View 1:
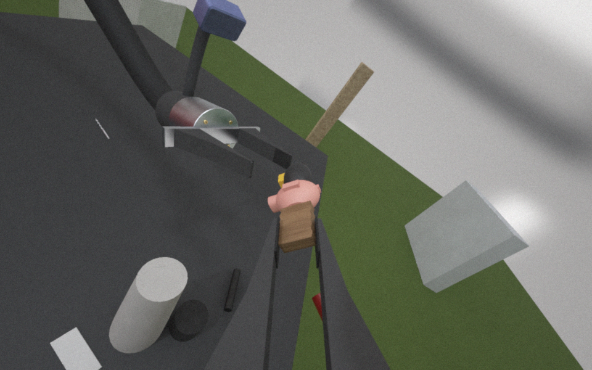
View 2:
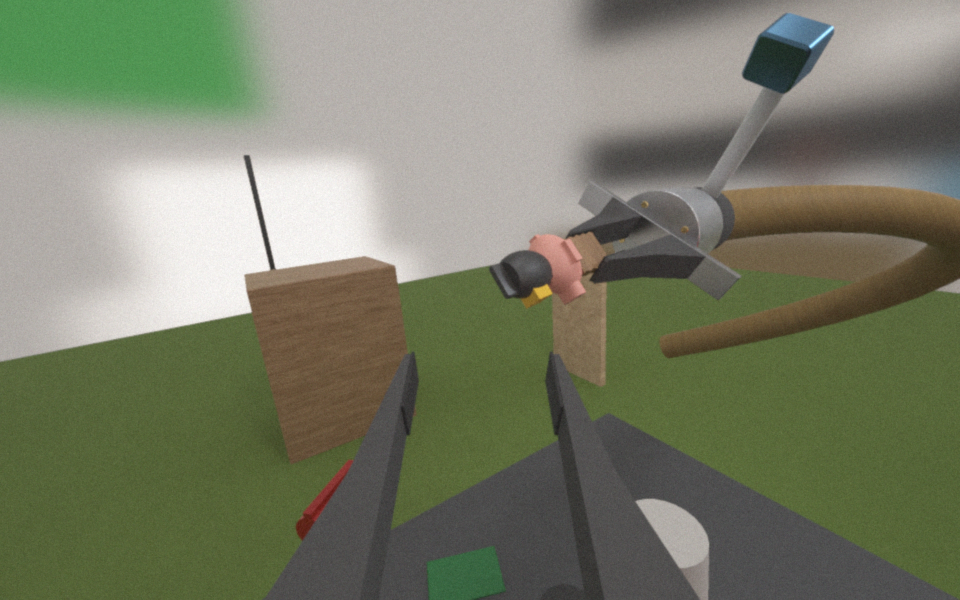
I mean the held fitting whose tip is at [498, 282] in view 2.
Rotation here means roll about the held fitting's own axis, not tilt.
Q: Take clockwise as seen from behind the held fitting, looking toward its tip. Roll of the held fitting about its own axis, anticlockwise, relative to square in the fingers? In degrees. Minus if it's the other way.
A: 21.1
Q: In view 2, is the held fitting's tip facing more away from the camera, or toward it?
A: Toward
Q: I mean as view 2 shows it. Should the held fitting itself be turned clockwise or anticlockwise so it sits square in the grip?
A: Anticlockwise
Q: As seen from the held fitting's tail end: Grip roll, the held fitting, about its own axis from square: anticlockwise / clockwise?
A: Anticlockwise
